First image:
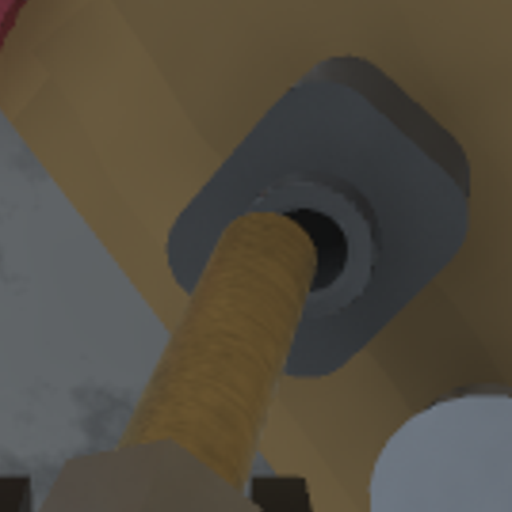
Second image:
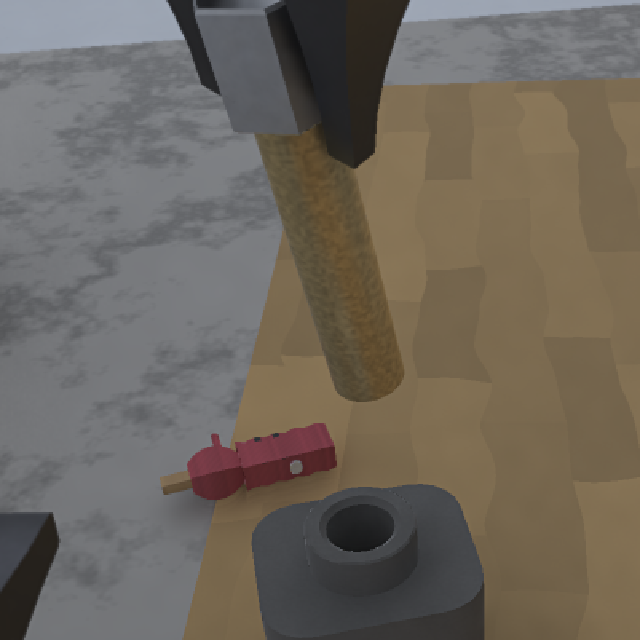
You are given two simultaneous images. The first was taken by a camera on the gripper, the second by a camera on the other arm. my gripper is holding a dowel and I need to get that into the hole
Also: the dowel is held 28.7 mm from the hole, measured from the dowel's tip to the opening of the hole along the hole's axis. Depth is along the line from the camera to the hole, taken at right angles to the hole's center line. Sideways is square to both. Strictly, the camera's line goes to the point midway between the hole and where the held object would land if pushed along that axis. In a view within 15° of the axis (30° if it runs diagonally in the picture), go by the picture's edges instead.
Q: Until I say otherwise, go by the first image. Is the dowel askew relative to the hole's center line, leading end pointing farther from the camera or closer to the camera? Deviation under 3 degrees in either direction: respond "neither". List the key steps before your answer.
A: If it were straight, the dowel would be seen about 18° from end-on
It's seen about 28° from end-on
Its rear end leans 28 - 18 = 10° farther from the camera, so its leading end points closer to the camera
So: Closer

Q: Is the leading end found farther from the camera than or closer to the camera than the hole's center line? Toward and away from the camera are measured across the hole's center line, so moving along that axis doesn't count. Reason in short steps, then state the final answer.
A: The first image: leading end at (266, 258), hole at (304, 253)
The second image: leading end at (368, 376), hole at (359, 523)
Let g be the gap along the axis, d the offset away from the first image's camera, and s the offset to the right in the first image
s ≈ -4.1 mm
In the first image it looks 2.7 mm out along the axis: 0.29 g + 0.96 d + 0.04 s = 2.7
In the second image it looks 24.9 mm out along the axis: 0.73 g - 0.21 d - 0.65 s = 24.9
Solving: g = 28.8 mm, d = -5.7 mm
So: Closer

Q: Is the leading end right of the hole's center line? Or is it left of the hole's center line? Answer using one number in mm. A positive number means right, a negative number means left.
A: -4.1

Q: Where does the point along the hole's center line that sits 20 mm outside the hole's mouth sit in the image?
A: (283, 293)

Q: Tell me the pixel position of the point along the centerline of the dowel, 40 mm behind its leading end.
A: (191, 442)

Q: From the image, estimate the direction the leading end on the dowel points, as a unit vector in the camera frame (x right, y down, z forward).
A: [0.21, -0.54, 0.81]

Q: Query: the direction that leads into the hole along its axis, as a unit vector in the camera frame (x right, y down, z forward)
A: [0.20, -0.38, 0.90]

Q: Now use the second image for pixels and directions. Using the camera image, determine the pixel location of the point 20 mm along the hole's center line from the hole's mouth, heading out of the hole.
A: (350, 439)

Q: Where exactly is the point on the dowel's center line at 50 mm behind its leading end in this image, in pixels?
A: (295, 117)

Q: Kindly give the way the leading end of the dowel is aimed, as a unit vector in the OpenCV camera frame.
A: [0.15, 0.67, 0.73]

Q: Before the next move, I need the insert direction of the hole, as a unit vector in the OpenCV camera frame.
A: [0.03, 0.77, 0.64]

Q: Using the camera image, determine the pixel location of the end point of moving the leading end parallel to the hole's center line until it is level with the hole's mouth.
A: (380, 499)

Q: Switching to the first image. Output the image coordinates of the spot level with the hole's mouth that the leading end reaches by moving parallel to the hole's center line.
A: (298, 205)
